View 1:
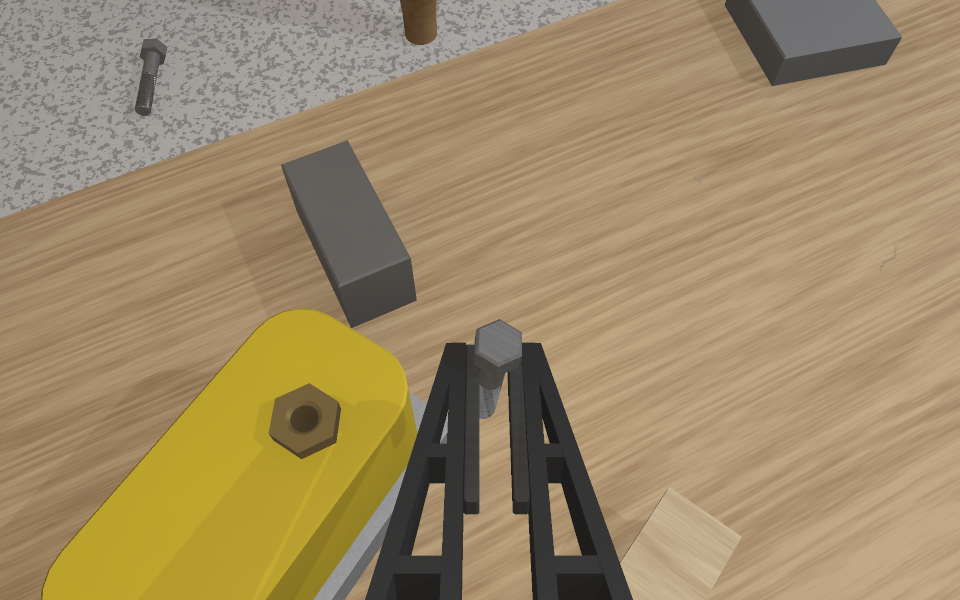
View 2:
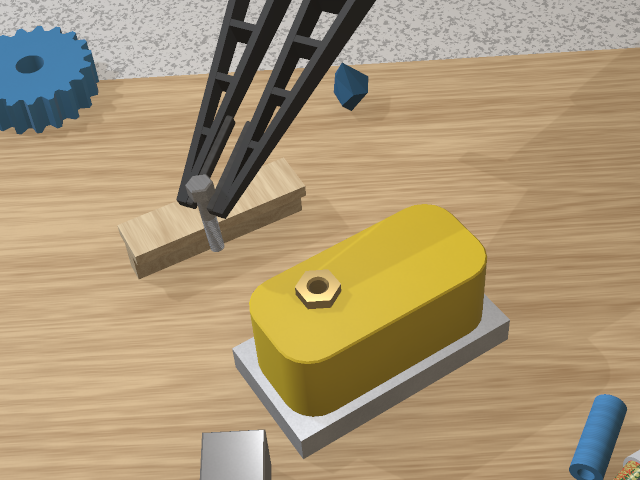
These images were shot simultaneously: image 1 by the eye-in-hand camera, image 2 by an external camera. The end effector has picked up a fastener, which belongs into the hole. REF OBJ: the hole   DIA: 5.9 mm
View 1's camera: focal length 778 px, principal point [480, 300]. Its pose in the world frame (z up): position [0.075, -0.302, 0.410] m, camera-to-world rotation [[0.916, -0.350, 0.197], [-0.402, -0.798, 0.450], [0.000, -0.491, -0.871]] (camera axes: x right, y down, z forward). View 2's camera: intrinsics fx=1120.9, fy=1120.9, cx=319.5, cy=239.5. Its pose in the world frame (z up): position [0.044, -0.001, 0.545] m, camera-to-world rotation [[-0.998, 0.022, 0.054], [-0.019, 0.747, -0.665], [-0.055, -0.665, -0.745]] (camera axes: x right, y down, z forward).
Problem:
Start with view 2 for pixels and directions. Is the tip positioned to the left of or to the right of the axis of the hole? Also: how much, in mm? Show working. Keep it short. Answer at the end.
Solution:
Tip at [217, 247], hole at [317, 285]
Gap along the axis ≈ 3.9 mm
Pushed straight in, it lands at [218, 254]
Its miss has a component of 93.7 px to the left
Scale that way ≈ 2.99 px/mm
Offset = 93.7 / 2.99 = 31.3 mm
Final answer: Left, 31.3 mm
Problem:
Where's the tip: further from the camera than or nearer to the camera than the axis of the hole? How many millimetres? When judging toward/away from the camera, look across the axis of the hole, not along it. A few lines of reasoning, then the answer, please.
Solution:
View 2: tip at [217, 247], hole at [317, 285]
View 1: tip at [483, 407], hole at [303, 417]
Let g be the gap along the axis, d the offset away from view 2's camera, and s the offset to the right in view 2
s ≈ -31.3 mm
In view 2 it looks 15.8 mm out along the axis: 0.64 g + 0.77 d + 0.05 s = 15.8
In view 1 it looks -15.9 mm out along the axis: 0.41 g - 0.91 d - 0.01 s = -15.9
Solving: g = 3.7 mm, d = 19.5 mm
Final answer: Further, 19.5 mm
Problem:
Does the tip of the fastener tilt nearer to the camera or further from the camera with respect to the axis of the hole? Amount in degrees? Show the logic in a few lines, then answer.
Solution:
Tip at [217, 247]
30 mm back along its center line: [198, 182]
If it were straight, that would be at [205, 184]
The difference has a component of 3.1 px further from the camera
At about 2.22 px/mm, that's 3.1 / 2.22 = 1.4 mm
Its upper end leans asin(1.4 / 30) = 3° that way, so its tip points nearer to the camera
Final answer: Nearer, 3°
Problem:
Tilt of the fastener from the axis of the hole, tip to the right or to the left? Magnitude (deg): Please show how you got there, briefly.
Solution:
Tip at [217, 247]
30 mm back along its center line: [198, 182]
If it were straight, that would be at [205, 184]
The difference has a component of 6.9 px to the left
At about 3.16 px/mm, that's 6.9 / 3.16 = 2.2 mm
Its upper end leans asin(2.2 / 30) = 4° that way, so its tip points to the right
Final answer: Right, 4°
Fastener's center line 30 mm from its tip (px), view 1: [499, 341]
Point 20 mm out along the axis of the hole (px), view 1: [282, 377]
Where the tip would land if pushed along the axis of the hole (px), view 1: [483, 414]
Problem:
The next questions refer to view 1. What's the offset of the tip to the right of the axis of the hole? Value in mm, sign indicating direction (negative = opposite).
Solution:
35.4
